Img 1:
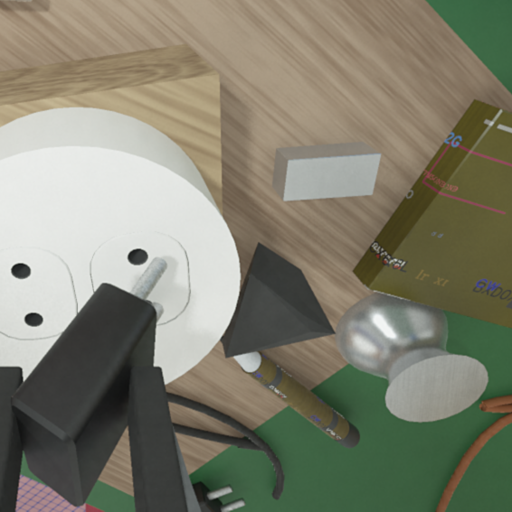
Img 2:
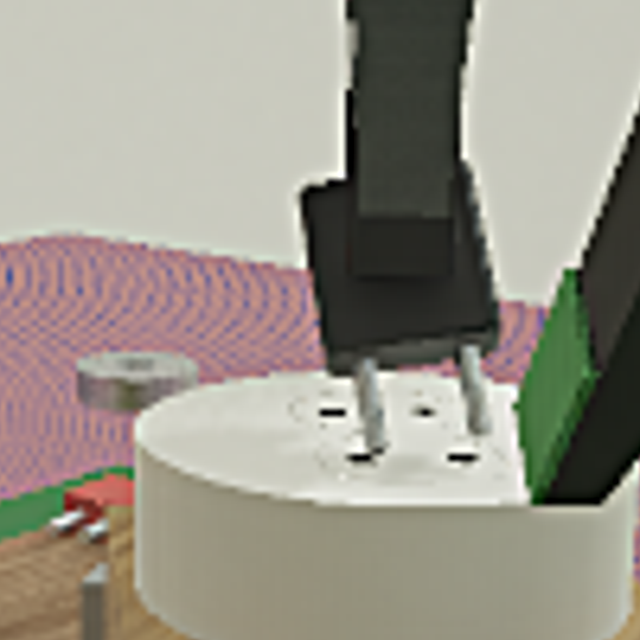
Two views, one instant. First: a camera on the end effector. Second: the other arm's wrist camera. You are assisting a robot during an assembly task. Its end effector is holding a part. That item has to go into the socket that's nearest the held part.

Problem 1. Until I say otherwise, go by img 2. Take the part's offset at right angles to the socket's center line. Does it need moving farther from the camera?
Yes.
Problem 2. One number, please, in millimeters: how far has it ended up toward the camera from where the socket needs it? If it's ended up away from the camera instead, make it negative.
+4.5 mm
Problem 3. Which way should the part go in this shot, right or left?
It should go left.
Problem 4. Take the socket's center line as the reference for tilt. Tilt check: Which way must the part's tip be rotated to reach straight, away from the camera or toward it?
The tip must be rotated 33° away from the camera.
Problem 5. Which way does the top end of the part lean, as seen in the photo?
Left
